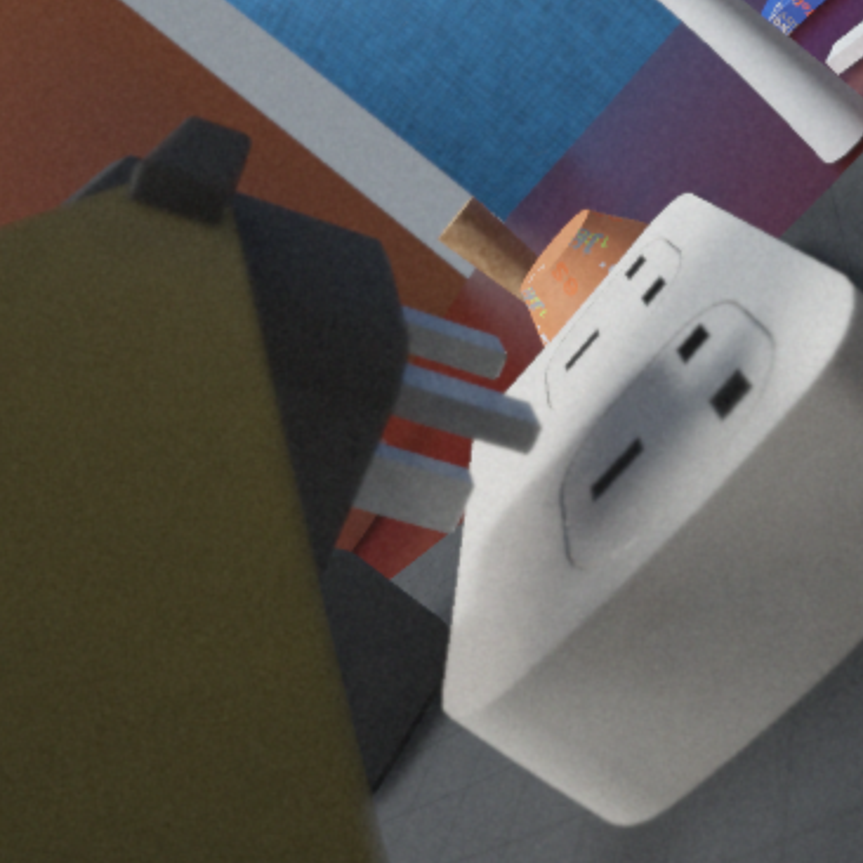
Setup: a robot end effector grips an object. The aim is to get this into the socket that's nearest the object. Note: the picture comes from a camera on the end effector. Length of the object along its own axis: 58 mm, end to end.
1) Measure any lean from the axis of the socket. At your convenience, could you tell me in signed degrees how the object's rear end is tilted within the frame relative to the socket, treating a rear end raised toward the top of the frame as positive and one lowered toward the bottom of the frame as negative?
-20°
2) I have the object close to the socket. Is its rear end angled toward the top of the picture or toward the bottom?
Bottom
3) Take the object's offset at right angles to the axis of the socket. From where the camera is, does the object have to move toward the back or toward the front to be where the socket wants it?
front
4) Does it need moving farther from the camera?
No.
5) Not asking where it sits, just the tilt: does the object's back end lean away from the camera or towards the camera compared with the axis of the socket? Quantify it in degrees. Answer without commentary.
towards, 8°
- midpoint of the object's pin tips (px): (485,455)
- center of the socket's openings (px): (657,424)
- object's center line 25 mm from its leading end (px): (301,398)
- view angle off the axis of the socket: 70°
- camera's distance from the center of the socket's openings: 11.8 cm
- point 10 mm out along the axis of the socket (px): (597,375)
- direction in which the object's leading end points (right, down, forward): [0.94, 0.32, 0.08]
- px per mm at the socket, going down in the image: 8.3
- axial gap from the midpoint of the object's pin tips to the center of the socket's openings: 12.3 mm
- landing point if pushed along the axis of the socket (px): (556,510)
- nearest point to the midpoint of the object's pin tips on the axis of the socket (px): (583,363)
